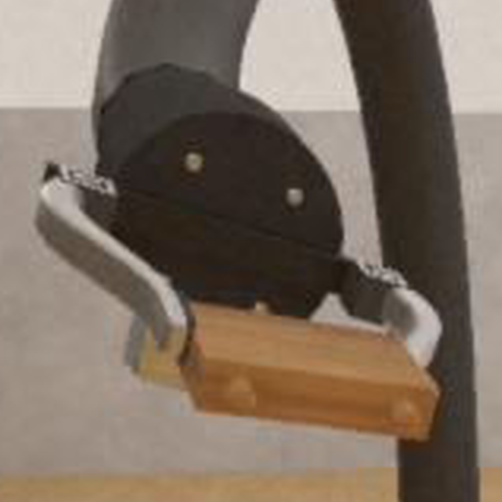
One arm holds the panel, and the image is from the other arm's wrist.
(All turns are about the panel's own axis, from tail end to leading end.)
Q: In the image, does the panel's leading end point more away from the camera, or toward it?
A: toward
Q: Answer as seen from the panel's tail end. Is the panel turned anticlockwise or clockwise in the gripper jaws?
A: clockwise
